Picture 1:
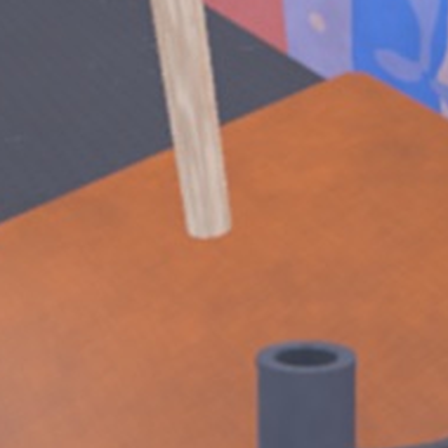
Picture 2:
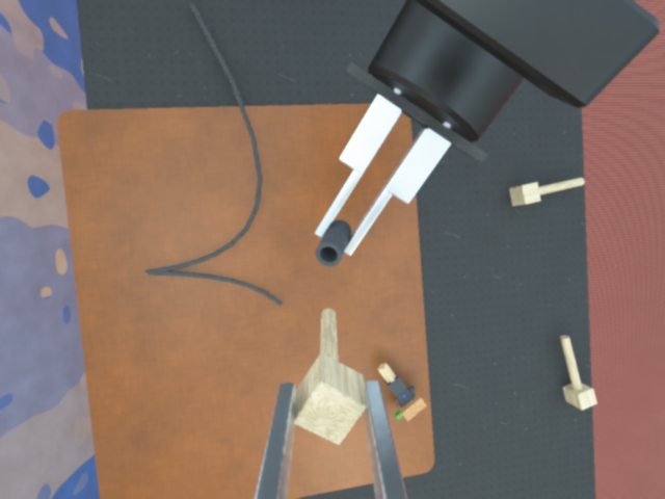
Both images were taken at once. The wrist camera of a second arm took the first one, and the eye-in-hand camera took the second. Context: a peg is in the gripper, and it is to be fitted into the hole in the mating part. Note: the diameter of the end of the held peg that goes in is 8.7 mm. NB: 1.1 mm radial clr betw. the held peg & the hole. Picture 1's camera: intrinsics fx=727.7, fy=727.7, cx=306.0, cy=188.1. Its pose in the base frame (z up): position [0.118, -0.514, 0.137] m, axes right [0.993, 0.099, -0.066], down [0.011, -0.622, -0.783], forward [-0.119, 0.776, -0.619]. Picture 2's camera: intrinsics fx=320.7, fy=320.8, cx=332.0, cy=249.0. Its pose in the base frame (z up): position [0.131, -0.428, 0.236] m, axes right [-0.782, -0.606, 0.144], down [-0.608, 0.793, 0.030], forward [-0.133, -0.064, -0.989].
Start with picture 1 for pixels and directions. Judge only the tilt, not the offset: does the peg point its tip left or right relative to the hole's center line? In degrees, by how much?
right, 6 degrees
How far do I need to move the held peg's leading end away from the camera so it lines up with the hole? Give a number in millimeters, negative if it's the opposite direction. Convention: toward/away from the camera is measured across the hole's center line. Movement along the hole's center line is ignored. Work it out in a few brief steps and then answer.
Picture 1: tip at (209, 227), hole at (306, 355)
Picture 2: tip at (328, 314), hole at (328, 254)
Let g be the gap along the axis, d the offset away from picture 1's camera, and s the offset to the right in picture 1
s ≈ -17.5 mm
In picture 1 it looks 25.0 mm out along the axis: 0.95 g + 0.31 d + 0.02 s = 25.0
In picture 2 it looks 33.4 mm out along the axis: 0.53 g + 0.85 d - 0.05 s = 33.4
Solving: g = 17.8 mm, d = 27.2 mm
=> -27.2
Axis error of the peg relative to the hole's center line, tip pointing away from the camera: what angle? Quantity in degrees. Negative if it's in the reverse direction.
18
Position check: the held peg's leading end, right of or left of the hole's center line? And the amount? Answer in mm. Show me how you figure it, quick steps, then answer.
Tip at (209, 227), hole at (306, 355)
Gap along the axis ≈ 17.9 mm
Pushed straight in, it lands at (210, 315)
Its miss has a component of 94.5 px left
Scale that way ≈ 5.41 px/mm
Offset = 94.5 / 5.41 = 17.5 mm
=> left, 17.5 mm
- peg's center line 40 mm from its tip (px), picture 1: (180, 28)
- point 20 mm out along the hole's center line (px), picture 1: (306, 237)
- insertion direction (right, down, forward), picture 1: [0.00, 1.00, 0.09]
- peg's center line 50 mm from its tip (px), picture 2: (329, 363)
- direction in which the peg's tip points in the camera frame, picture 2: [-0.02, -0.25, 0.97]
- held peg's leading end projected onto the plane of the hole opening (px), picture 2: (334, 297)
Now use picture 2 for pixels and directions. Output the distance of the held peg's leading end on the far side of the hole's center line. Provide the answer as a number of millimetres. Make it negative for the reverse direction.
29.1
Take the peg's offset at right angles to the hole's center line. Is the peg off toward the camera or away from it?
away
